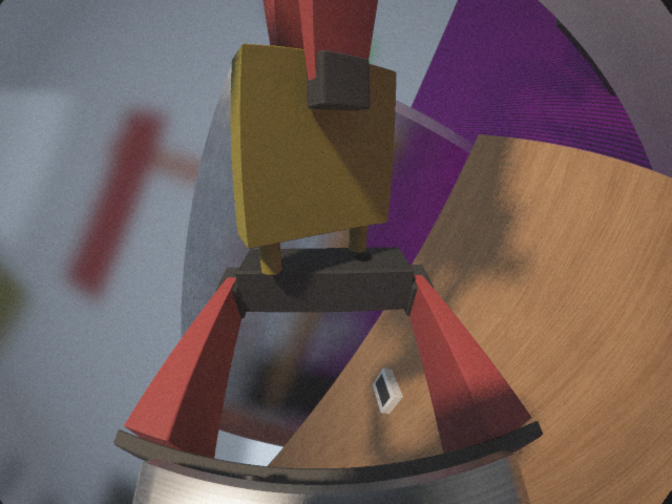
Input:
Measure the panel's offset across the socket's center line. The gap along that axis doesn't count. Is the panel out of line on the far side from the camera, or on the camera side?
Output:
On the camera side, 7.7 mm.

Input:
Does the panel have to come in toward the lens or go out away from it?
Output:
out

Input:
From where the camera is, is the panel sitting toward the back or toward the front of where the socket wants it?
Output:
front

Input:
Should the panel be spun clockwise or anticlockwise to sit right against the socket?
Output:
clockwise

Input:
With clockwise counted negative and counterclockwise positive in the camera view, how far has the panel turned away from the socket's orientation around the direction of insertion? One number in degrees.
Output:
+30°

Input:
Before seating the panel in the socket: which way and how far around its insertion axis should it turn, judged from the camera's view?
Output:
clockwise 30°
